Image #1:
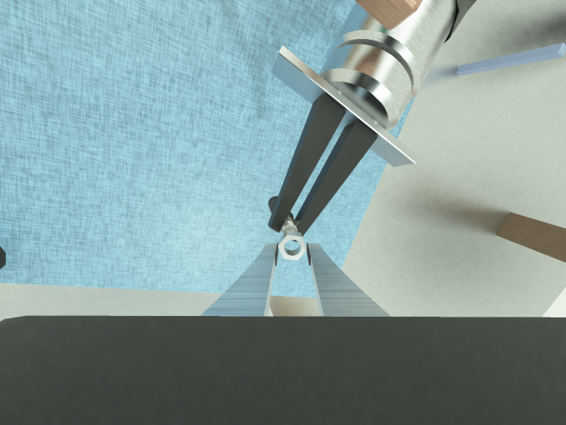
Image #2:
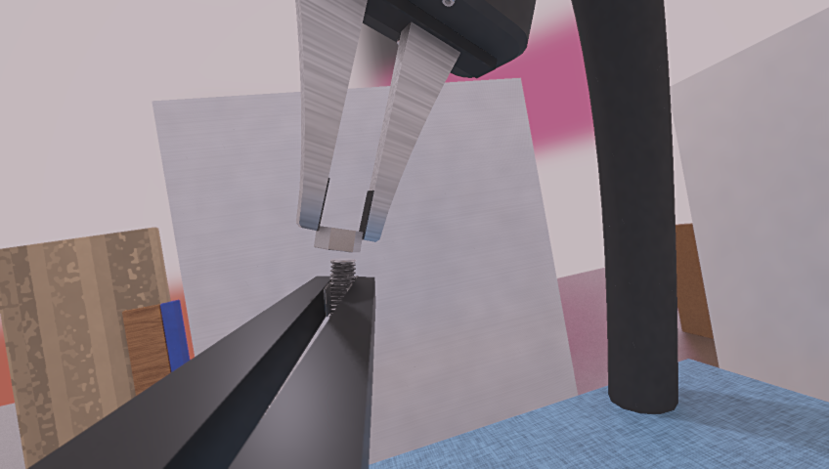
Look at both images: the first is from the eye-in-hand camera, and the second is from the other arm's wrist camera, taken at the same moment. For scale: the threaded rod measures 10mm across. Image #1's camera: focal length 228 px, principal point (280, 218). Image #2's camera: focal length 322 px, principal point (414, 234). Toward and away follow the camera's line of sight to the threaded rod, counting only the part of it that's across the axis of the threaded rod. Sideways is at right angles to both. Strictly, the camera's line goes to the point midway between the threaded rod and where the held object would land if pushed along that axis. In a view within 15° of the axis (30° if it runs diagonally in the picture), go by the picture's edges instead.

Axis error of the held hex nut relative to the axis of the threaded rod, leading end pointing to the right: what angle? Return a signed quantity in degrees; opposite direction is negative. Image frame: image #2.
-6.4

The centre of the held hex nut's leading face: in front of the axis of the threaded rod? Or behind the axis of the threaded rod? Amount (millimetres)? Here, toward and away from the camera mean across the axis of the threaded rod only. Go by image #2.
6.2 mm behind

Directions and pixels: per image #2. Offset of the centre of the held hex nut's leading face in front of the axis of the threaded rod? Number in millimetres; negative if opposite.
-6.2

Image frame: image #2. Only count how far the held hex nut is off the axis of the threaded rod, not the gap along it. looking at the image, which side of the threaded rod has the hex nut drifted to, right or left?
left

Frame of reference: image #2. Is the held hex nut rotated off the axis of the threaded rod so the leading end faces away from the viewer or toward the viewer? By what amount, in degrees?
1.4 degrees toward
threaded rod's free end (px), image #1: (290, 231)
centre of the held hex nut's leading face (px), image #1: (291, 242)
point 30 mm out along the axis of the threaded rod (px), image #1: (299, 249)
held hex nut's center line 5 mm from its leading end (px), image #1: (292, 245)
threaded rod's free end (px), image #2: (343, 259)
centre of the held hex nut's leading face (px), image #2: (337, 250)
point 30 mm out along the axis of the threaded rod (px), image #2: (345, 180)
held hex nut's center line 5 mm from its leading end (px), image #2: (339, 237)
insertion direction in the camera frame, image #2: [-0.03, 1.00, 0.01]
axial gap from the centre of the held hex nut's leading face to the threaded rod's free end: 3.1 mm
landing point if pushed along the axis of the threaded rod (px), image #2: (337, 257)
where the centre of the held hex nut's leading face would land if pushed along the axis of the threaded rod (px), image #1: (290, 241)

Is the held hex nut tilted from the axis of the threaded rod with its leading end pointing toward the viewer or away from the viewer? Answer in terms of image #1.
away

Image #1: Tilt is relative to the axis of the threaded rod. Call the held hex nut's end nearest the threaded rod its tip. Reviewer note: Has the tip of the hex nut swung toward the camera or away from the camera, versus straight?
The tip has swung 3.2° away from the camera.

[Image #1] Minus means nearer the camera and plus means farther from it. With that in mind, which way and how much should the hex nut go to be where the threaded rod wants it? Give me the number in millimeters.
-6.2 mm
